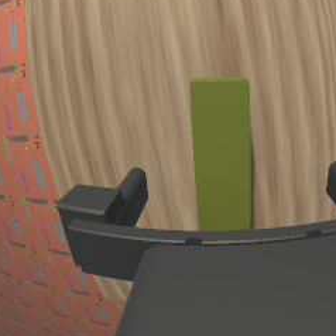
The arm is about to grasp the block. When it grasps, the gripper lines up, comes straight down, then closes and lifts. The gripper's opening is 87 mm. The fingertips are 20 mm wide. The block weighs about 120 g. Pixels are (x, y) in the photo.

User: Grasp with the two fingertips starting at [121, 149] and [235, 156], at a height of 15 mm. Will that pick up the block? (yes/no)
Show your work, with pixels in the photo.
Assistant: Way in: a finger hits the block at [238, 174].
Answer: no
